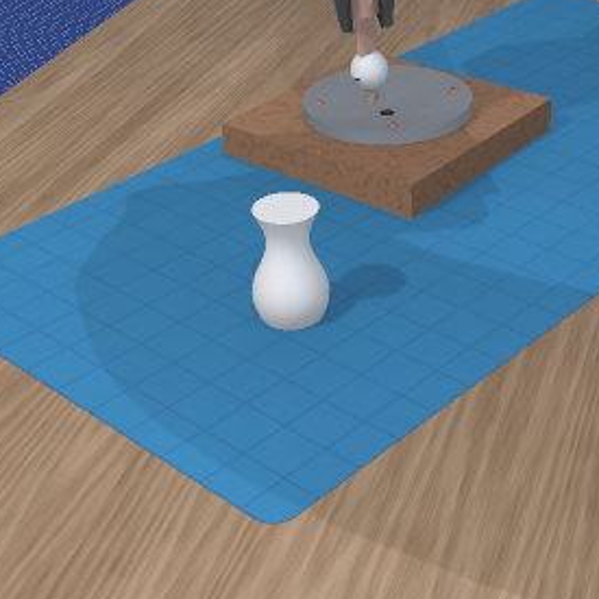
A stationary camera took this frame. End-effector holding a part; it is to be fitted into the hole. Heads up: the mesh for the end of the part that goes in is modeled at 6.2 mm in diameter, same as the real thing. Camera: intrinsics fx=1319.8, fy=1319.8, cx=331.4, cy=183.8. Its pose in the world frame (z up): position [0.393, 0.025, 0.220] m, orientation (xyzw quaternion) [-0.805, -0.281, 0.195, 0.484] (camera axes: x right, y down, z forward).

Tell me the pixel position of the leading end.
(372, 100)
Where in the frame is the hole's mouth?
(386, 112)
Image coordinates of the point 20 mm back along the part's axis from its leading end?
(368, 58)
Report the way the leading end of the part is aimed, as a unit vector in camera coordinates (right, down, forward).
[0.10, 0.87, 0.48]
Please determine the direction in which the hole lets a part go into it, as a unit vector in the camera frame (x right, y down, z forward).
[0.04, 0.89, 0.45]
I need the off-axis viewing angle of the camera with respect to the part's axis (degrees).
65
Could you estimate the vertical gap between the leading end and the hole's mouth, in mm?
9.6
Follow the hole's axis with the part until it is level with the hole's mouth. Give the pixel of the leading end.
(372, 120)
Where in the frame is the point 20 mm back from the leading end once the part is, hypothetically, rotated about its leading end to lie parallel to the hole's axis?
(370, 57)
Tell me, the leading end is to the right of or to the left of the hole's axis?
left
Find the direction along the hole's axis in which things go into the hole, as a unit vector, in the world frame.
[0.00, 0.00, -1.00]
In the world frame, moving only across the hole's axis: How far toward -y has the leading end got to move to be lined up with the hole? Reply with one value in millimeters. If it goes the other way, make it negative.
-10.1
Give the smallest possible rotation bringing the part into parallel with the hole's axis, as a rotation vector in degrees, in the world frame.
[-4, 1, 0]
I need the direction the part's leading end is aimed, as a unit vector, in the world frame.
[0.02, 0.06, -1.00]
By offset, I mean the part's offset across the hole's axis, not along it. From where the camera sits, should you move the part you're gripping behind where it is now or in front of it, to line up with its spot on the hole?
Behind
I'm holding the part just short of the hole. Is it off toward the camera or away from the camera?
It's off toward the camera.
